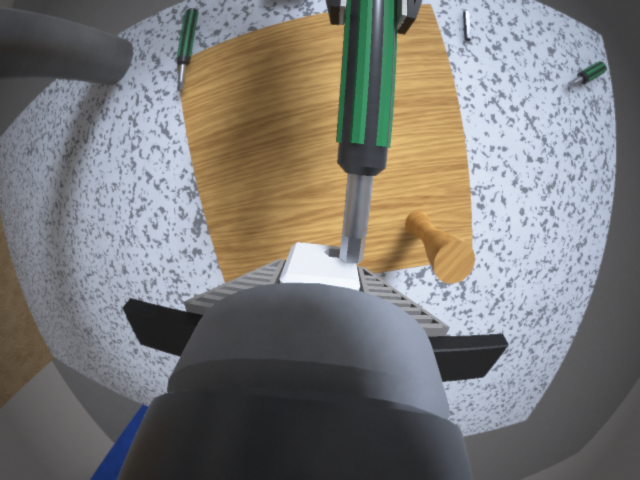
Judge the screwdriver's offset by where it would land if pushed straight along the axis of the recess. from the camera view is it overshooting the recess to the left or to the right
to the right

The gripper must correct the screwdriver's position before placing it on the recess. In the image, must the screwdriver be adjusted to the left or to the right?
To the left

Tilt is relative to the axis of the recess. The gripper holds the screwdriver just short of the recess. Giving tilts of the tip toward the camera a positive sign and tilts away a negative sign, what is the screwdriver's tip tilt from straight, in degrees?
+2.1°

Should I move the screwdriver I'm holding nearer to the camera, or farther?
I should move it farther.

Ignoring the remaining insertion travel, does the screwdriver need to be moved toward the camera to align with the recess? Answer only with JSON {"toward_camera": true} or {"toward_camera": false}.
{"toward_camera": false}
